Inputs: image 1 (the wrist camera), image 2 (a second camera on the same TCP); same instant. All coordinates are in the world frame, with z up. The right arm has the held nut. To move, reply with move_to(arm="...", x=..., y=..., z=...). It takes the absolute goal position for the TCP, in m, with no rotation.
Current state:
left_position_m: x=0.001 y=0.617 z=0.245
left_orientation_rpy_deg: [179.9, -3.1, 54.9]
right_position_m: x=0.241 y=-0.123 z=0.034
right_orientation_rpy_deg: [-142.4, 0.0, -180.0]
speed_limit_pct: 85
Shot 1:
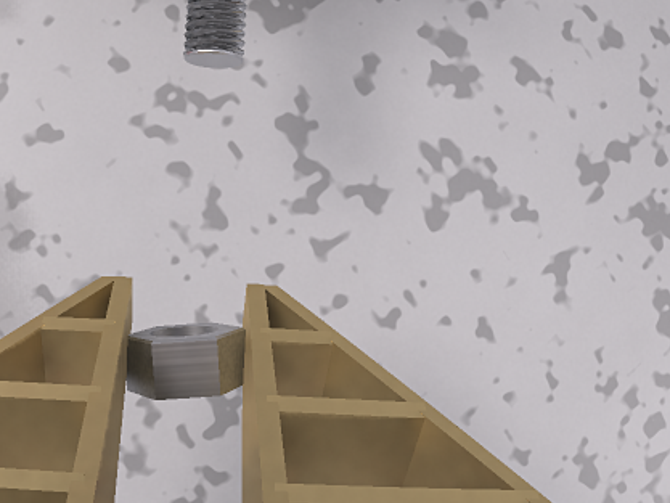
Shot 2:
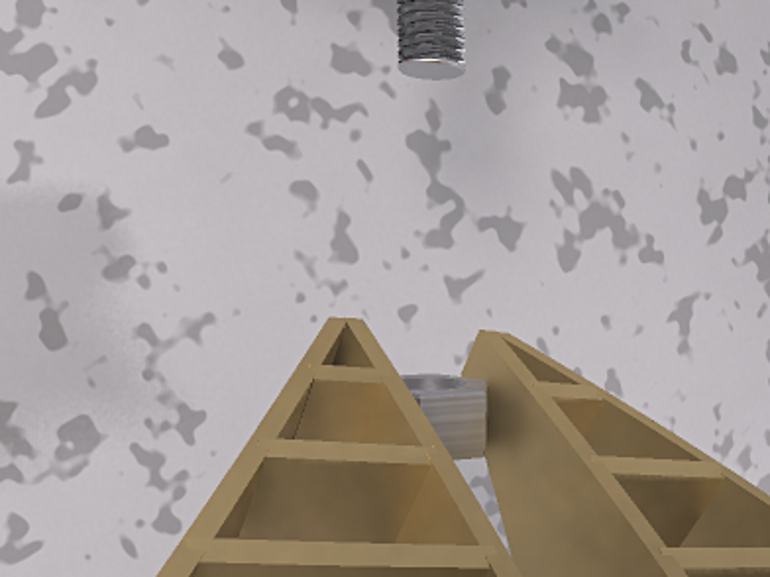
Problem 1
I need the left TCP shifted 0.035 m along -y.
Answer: move_to(arm="left", x=0.001, y=0.582, z=0.245)
